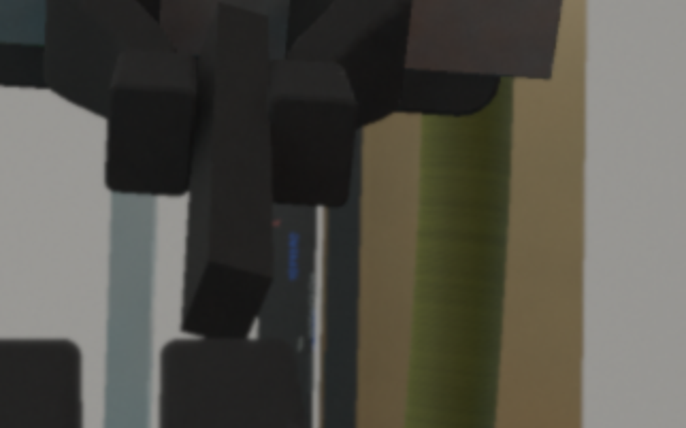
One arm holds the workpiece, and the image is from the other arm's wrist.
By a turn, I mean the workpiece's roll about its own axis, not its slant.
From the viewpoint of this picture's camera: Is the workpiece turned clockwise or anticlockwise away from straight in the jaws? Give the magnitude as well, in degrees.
14° clockwise

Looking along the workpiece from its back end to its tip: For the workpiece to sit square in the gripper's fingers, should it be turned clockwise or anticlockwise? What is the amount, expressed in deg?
14° clockwise

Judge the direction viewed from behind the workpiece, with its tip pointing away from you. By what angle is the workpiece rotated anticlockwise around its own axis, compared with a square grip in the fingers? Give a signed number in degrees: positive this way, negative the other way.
14

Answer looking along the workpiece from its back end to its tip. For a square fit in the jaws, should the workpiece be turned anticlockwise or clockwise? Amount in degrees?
14° clockwise
